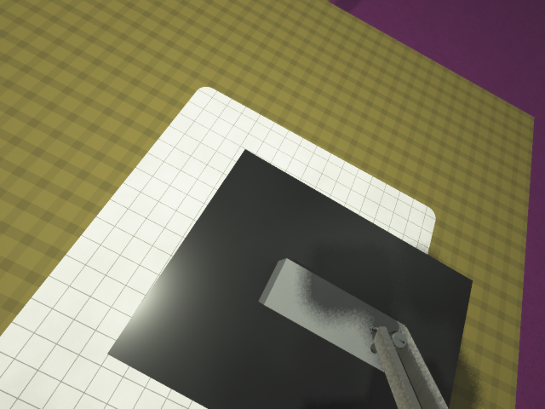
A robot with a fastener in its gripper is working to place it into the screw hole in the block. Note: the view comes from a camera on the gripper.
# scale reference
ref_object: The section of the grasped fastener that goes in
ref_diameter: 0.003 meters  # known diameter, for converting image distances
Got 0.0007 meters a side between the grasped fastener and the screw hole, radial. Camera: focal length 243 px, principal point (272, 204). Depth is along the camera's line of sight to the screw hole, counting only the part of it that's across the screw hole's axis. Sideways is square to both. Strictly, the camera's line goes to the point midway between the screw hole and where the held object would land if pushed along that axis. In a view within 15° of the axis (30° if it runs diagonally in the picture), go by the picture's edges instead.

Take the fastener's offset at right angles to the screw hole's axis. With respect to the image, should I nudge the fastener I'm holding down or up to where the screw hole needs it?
down

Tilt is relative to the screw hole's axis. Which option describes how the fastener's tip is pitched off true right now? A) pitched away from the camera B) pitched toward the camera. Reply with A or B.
A

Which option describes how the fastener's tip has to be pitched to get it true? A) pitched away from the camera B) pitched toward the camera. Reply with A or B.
B
